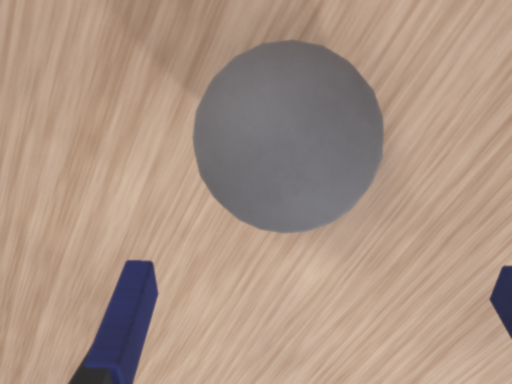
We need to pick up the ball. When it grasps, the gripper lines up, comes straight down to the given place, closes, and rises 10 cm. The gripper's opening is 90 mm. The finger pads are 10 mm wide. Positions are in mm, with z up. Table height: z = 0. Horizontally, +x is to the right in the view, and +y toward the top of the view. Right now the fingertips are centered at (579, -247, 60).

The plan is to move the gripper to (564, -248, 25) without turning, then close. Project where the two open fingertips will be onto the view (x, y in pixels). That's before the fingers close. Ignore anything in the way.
(134, 205) and (403, 208)

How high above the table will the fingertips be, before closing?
25 mm

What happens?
It slips out as the fingers close.

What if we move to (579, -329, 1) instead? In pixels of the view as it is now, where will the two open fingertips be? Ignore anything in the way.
(203, 318) and (391, 321)

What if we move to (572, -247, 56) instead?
(133, 266) and (461, 270)

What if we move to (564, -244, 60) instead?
(97, 268) and (438, 273)

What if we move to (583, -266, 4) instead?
(202, 214) and (429, 217)

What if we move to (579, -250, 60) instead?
(157, 286) and (490, 292)
